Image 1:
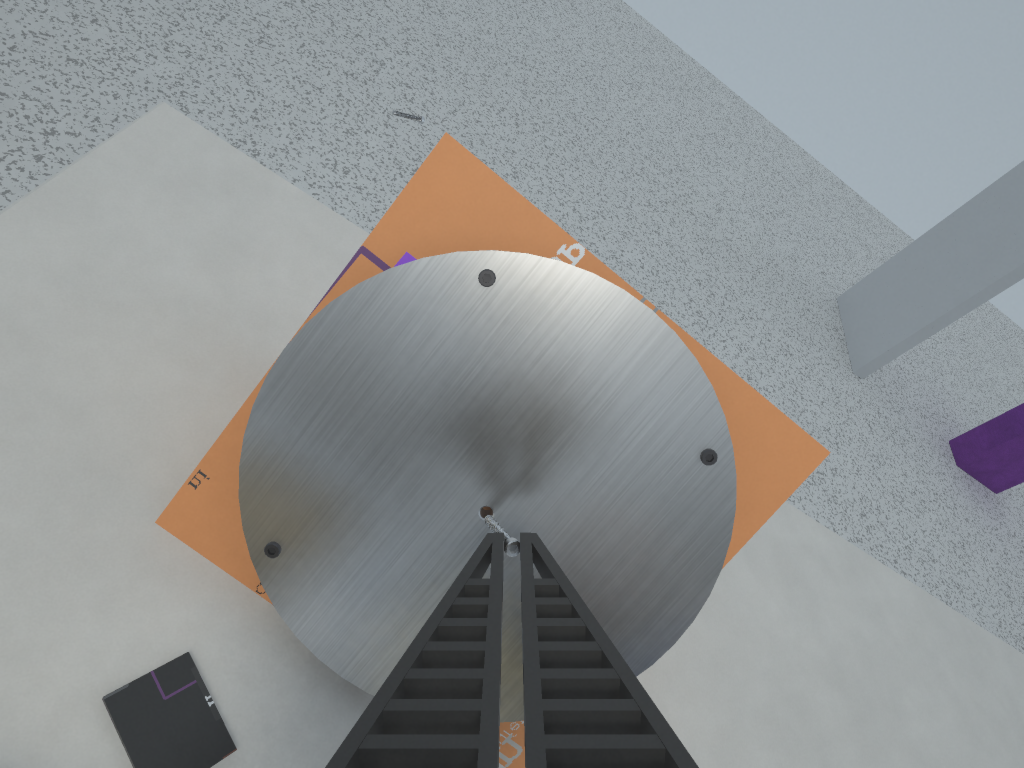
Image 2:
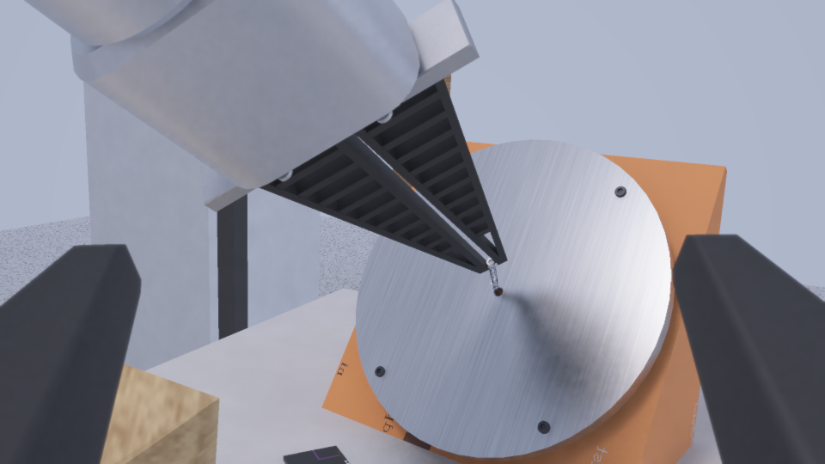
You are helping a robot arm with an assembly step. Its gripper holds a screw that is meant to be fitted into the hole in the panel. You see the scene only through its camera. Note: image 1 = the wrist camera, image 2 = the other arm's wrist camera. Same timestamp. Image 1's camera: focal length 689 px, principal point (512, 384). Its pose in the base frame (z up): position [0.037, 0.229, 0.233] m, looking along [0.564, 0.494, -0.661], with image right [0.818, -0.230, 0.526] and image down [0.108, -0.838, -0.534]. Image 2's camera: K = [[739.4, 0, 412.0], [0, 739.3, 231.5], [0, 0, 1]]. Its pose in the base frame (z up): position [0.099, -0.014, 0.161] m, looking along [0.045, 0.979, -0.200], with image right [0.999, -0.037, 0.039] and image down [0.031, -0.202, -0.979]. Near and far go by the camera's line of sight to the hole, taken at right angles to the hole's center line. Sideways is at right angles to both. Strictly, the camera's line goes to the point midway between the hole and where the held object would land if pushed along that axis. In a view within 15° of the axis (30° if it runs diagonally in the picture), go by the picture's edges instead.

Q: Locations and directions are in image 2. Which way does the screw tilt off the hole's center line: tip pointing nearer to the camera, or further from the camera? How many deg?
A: Further, 9°
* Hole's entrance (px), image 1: (486, 513)
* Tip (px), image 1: (488, 519)
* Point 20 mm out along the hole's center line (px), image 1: (483, 541)
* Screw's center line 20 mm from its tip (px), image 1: (511, 546)
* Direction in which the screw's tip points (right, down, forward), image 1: [-0.34, -0.18, 0.92]
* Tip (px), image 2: (495, 286)
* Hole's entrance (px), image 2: (498, 291)
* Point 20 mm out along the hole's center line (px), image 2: (479, 274)
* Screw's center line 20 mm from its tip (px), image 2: (491, 263)
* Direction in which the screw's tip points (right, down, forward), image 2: [0.17, 0.54, 0.82]
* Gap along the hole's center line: 4.9 mm
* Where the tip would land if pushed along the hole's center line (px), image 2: (499, 290)
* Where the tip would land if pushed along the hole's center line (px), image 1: (489, 513)
